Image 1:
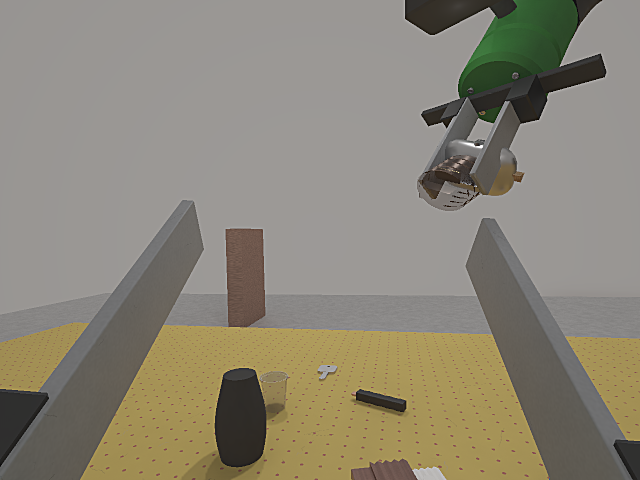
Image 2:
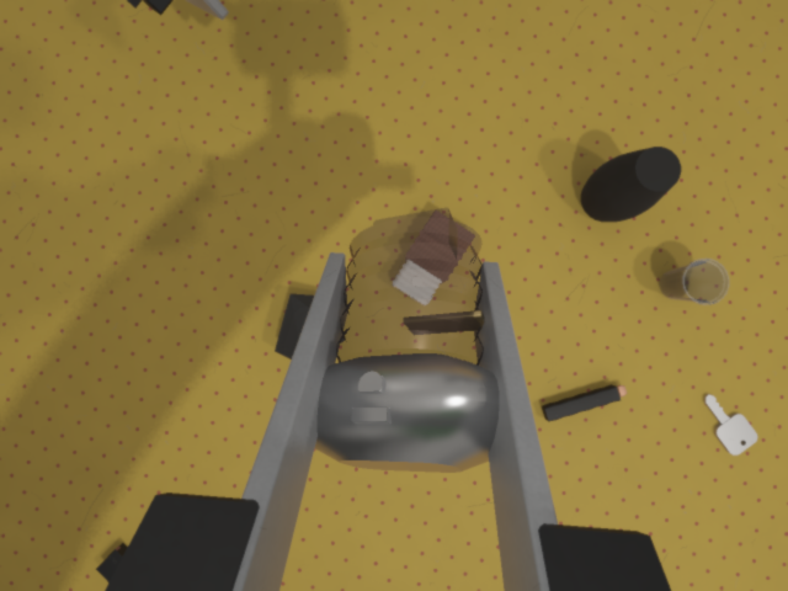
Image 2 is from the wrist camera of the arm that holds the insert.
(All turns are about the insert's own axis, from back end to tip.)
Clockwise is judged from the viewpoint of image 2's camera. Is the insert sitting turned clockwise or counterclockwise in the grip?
counterclockwise

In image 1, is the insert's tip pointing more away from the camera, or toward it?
toward
